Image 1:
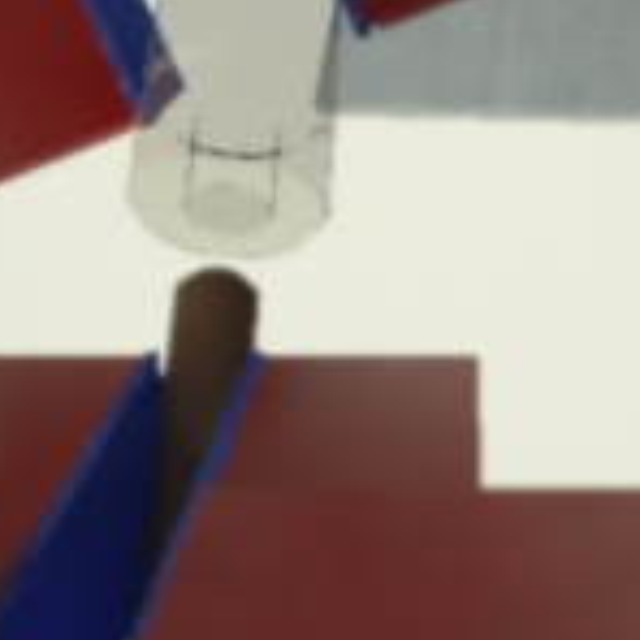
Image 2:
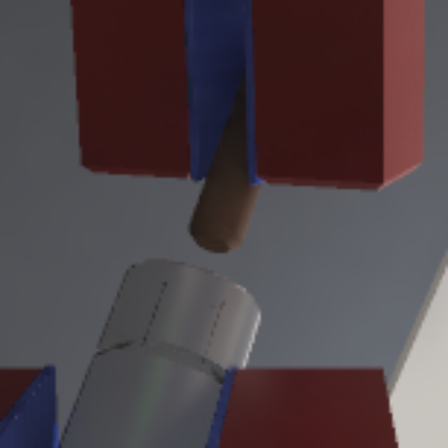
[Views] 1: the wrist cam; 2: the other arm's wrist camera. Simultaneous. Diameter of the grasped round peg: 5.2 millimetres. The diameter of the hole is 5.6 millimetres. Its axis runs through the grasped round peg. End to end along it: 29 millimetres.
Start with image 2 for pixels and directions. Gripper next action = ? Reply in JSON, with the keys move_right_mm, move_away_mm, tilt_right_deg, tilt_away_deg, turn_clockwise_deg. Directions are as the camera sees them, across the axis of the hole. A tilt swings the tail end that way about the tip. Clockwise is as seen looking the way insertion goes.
{"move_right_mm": -0.1, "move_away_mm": 0.1, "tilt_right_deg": 0, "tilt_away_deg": 0, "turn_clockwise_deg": 0}
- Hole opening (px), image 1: (228, 210)
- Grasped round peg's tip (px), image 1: (218, 279)
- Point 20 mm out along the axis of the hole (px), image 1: (196, 515)
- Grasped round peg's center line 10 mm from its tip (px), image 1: (202, 431)
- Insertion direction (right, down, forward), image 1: [0.00, -0.82, 0.57]
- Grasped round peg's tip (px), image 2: (212, 244)
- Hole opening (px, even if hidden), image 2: (194, 292)
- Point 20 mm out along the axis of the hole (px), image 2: (255, 115)
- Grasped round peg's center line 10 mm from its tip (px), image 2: (242, 156)
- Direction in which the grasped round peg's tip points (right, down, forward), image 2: [-0.25, 0.84, -0.48]
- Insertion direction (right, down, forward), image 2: [-0.25, 0.84, -0.48]
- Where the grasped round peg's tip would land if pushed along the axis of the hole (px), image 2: (195, 292)
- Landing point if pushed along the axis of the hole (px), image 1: (226, 210)

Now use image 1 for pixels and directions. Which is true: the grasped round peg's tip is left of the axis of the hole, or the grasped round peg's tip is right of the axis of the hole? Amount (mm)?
Left, 0.1 mm

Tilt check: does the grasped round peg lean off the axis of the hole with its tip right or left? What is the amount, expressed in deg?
0°
